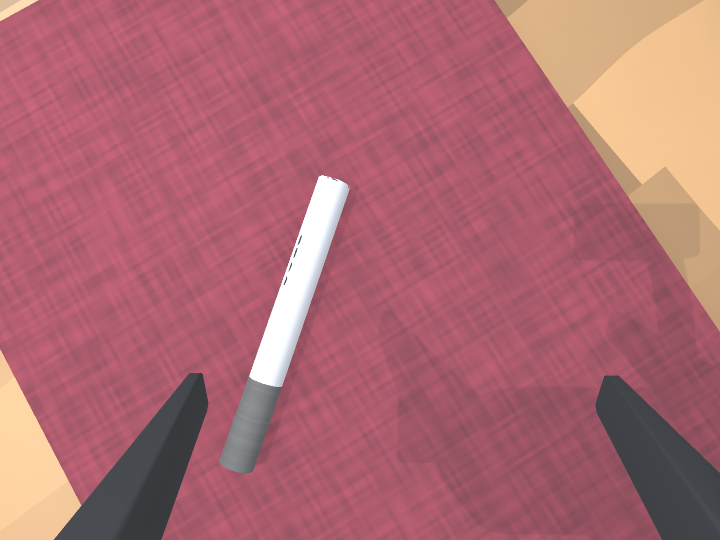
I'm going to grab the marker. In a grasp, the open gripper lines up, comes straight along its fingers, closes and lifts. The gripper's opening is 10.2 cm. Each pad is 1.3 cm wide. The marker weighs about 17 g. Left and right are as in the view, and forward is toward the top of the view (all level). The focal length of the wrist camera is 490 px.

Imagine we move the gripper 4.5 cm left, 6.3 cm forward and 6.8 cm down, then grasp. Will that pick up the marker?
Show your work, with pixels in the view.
Open fingertips: (154, 208) and (403, 209)
Their height above the table: 4.4 cm
Way in: clear.
Between the pads: nothing. They close 2.9 cm short of it.
Answer: No
